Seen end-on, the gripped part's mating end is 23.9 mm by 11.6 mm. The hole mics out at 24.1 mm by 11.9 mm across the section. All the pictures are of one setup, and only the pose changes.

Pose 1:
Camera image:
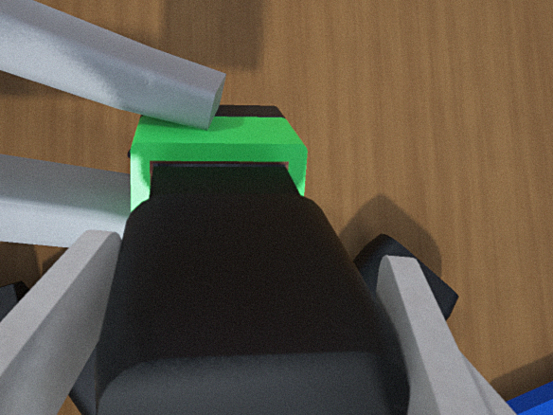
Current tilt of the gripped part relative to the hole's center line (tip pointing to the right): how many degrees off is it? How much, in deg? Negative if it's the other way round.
0
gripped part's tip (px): (219, 196)
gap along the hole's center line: 1 mm

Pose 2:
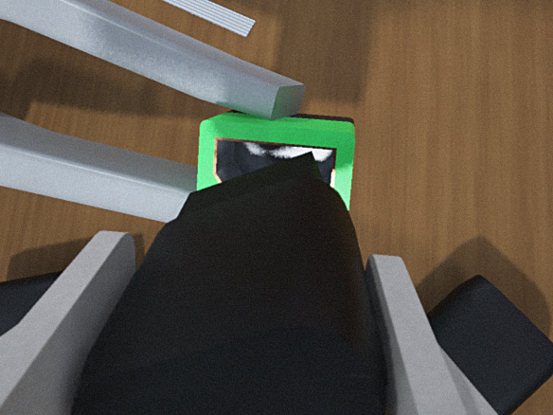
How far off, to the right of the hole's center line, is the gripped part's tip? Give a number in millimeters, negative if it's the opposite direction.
0
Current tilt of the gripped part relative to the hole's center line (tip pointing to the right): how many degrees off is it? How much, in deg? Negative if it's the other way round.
-6
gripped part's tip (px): (261, 200)
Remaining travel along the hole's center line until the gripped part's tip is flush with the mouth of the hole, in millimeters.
Hard to tell when looking along the axis: about 8 to 20 mm. A side view would settle it.

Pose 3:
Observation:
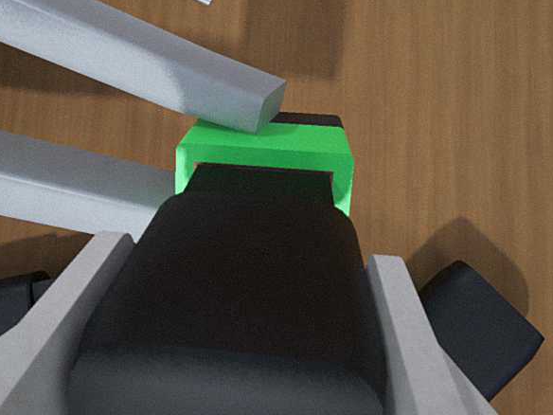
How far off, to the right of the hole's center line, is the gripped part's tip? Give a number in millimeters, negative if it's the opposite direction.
0
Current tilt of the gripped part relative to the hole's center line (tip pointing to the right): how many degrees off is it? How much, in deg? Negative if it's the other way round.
0
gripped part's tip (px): (261, 200)
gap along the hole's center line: 0 mm

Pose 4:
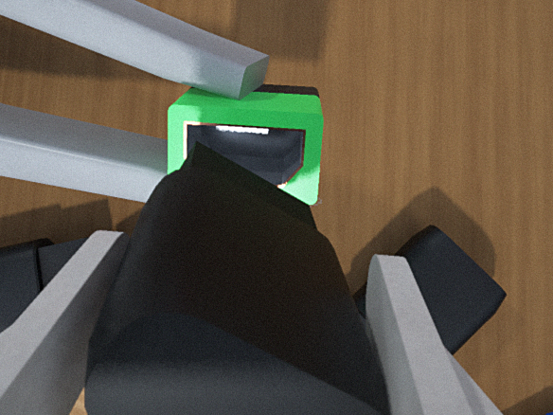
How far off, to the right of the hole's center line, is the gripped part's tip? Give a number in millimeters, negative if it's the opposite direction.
+1
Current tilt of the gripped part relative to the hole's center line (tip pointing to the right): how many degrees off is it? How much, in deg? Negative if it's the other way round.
-7
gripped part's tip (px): (237, 198)
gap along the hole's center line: 15 mm

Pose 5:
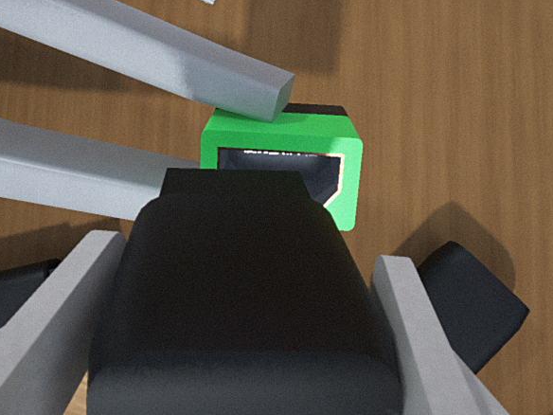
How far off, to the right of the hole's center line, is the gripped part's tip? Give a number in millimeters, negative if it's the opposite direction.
-8
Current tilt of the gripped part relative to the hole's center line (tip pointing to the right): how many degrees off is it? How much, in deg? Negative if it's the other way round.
-6
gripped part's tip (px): (232, 198)
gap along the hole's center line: 11 mm

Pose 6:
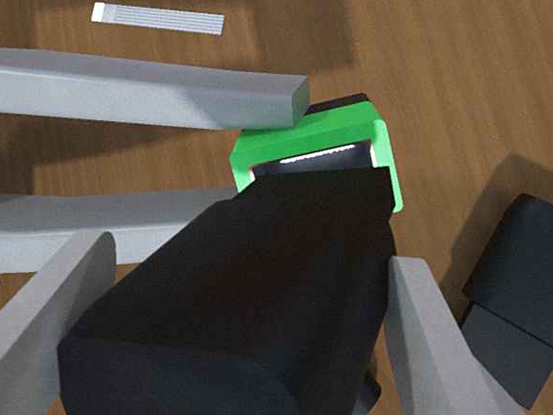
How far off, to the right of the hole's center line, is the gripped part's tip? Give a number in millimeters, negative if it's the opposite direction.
+2
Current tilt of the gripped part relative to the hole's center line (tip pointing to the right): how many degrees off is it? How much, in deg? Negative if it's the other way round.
+19
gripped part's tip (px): (327, 200)
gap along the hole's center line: 14 mm
